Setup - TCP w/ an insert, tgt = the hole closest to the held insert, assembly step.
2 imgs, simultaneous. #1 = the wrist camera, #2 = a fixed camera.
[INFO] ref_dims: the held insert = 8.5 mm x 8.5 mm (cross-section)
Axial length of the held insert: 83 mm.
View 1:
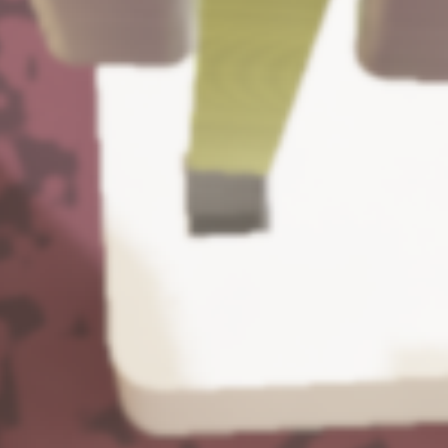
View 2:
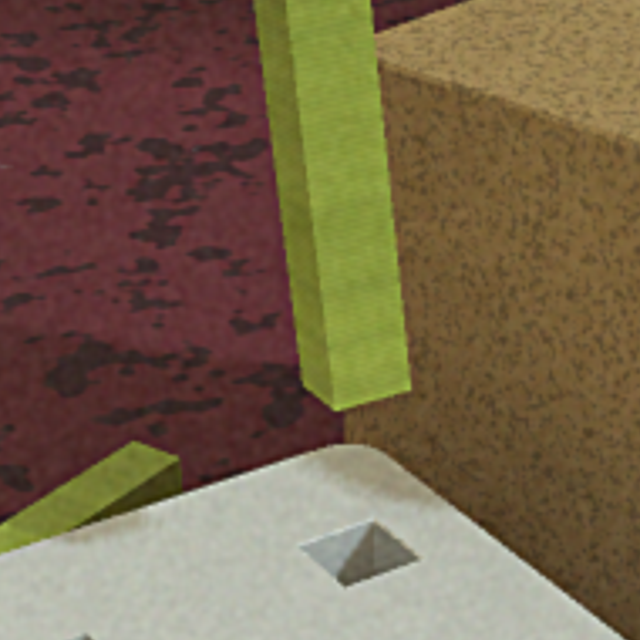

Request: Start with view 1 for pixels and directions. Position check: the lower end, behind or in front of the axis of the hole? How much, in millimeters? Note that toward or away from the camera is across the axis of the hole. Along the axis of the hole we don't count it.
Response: behind, 0.3 mm
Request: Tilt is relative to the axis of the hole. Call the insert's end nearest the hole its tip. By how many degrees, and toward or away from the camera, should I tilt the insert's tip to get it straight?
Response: 7 degrees, toward the camera.
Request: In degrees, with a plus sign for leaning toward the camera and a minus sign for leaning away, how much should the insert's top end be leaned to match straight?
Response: -7°
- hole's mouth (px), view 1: (227, 194)
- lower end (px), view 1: (231, 128)
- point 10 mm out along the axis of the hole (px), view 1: (229, 165)
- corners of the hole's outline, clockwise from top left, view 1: (181, 154), (269, 150), (274, 234), (186, 239)
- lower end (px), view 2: (356, 387)
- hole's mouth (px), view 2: (359, 551)
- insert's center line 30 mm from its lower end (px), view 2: (323, 104)
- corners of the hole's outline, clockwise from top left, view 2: (298, 544), (373, 518), (421, 558), (344, 585)
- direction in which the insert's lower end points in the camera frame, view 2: [0.12, 0.90, 0.42]
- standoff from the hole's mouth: 20.3 mm
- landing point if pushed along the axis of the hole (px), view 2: (361, 552)
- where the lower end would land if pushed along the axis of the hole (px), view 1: (227, 191)
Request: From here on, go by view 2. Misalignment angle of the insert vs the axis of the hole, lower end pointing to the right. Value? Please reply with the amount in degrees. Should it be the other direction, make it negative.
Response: 5
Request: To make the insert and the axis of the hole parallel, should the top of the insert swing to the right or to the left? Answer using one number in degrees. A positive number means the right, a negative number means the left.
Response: 5
